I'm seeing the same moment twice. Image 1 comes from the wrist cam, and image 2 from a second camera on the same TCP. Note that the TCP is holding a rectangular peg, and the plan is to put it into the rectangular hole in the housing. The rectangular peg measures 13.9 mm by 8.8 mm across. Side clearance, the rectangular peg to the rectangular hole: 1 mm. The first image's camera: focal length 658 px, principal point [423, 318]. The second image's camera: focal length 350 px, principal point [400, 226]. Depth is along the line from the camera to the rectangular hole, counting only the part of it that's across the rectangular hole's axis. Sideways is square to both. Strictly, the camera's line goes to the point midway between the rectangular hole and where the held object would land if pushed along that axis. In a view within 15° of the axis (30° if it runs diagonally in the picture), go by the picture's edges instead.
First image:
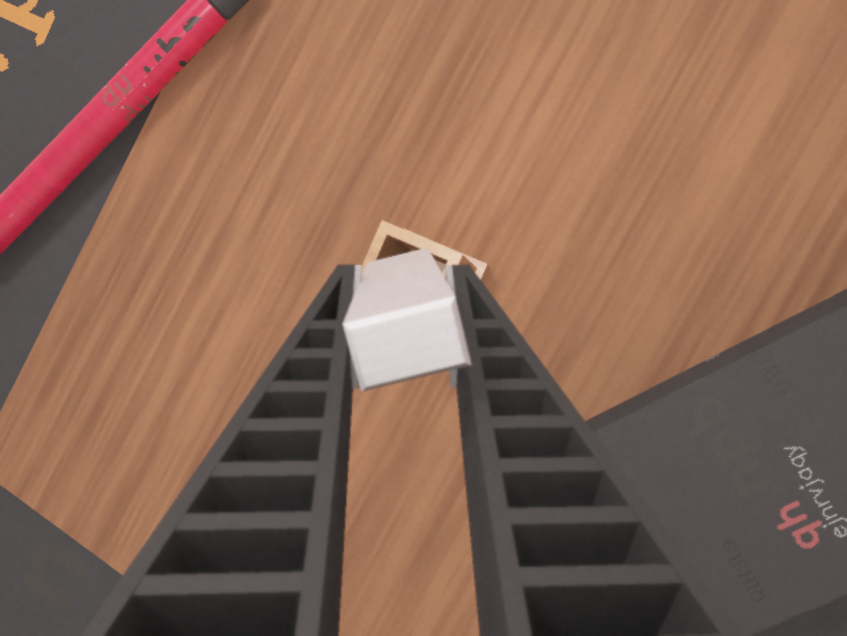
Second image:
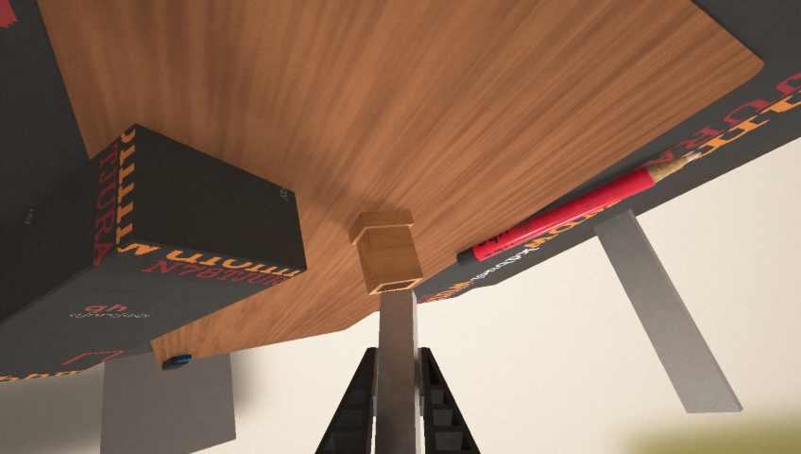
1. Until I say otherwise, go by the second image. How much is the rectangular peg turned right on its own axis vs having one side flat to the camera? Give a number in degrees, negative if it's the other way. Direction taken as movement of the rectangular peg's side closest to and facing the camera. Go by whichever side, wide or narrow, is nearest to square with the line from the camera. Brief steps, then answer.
Across its tip, its midline runs from [385, 295] to [412, 292]
Square to the camera, that would run from [384, 294] to [413, 294]
So it's rolled about 14° left
=> -14

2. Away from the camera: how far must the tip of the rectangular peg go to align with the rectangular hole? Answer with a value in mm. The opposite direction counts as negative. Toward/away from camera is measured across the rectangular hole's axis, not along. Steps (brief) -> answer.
The second image: tip at [398, 294], rectangular hole at [395, 286]
The first image: tip at [401, 274], rectangular hole at [407, 268]
Let g be the gap along the axis, d the offset away from the second image's camera, and s the offset to the right in the second image
s ≈ 0.5 mm
In the second image it looks 3.5 mm out along the axis: 0.98 g + 0.21 d = 3.5
In the first image it looks 1.7 mm across the axis (down is positive): -0.86 d + 0.51 s = 1.7
Solving: g = 3.9 mm, d = -1.7 mm
=> 1.7

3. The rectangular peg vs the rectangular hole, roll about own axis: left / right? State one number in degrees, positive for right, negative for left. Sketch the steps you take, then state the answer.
Across its tip, its midline runs from [385, 295] to [412, 292]
Matched to the rectangular hole, that would run from [385, 291] to [411, 296]
So it's rolled about 37° left
=> -37

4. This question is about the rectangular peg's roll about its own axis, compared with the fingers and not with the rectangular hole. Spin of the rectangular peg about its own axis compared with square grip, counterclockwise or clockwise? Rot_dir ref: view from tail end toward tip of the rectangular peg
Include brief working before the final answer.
Across its tip, its midline runs from [385, 295] to [412, 292]
Square in the fingers, that would run from [384, 294] to [413, 294]
So it's rolled about 14° counterclockwise
=> counterclockwise

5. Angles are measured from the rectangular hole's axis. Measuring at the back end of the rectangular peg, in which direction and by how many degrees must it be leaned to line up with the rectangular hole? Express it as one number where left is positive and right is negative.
-14°

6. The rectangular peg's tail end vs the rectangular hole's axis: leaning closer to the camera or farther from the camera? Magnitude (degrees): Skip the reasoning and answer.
closer, 15 degrees

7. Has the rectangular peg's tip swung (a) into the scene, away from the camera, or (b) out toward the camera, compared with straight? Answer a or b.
a
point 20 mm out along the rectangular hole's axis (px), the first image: [384, 256]
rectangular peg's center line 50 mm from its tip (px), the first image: [405, 315]
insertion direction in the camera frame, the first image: [0.21, 0.05, 0.98]
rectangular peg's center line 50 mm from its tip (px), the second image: [398, 426]
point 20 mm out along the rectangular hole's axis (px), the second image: [407, 332]
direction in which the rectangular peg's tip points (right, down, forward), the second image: [0.00, -0.81, 0.59]
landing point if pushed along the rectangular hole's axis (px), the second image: [396, 285]
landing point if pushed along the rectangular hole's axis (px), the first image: [406, 276]

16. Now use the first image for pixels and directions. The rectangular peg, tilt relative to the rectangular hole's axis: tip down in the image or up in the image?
up
